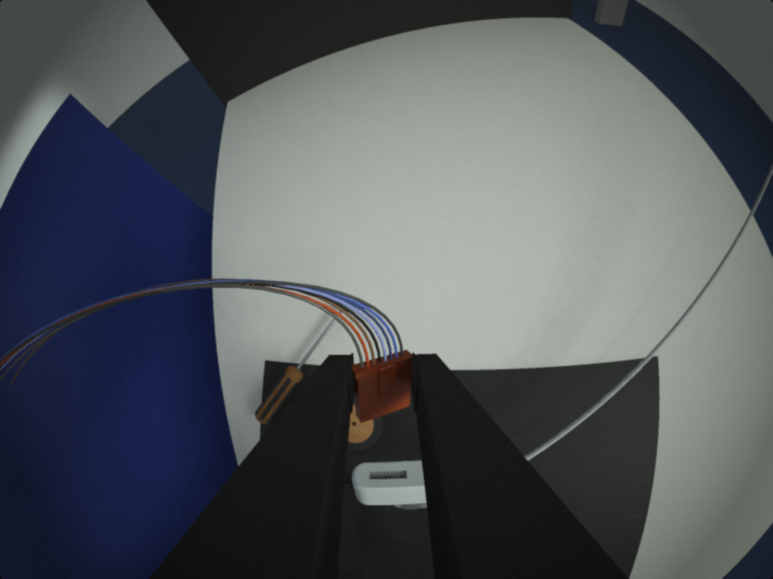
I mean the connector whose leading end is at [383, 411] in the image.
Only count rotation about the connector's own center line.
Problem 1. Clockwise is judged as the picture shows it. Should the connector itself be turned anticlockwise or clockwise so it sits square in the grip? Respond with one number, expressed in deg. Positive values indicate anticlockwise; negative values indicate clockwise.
-27
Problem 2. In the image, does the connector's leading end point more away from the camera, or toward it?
Away
